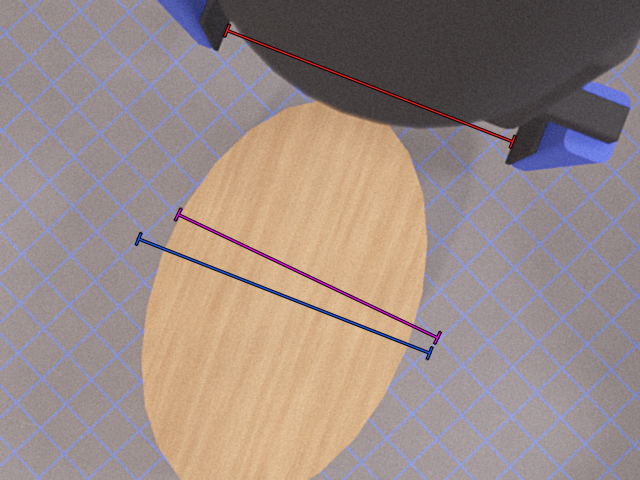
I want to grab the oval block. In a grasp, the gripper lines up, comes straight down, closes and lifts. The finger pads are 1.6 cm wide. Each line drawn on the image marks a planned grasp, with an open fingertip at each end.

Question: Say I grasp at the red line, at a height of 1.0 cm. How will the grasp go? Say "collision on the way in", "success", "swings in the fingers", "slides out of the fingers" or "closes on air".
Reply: closes on air
